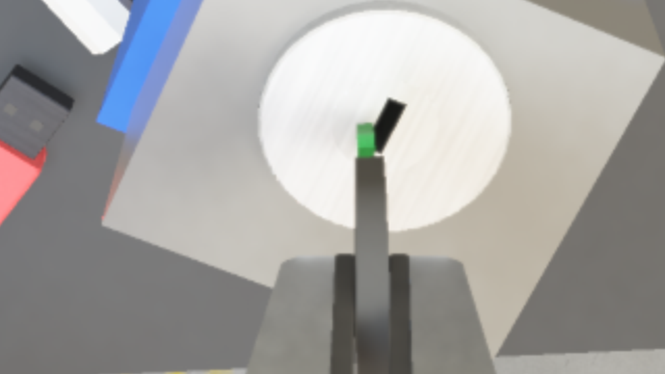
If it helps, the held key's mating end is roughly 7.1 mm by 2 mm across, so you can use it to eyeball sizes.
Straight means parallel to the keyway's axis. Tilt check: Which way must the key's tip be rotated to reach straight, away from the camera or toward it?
The tip must be rotated 9° toward the camera.

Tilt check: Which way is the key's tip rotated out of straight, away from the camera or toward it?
The tip is rotated 9° away from the camera.

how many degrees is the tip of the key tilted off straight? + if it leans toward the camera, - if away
-9°

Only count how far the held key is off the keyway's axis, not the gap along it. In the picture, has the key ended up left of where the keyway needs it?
Yes

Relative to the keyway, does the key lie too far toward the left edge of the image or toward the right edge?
It lies too far toward the left edge.

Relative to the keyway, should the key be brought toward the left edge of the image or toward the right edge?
It should be brought toward the right edge.

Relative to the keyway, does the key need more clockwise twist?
Yes.
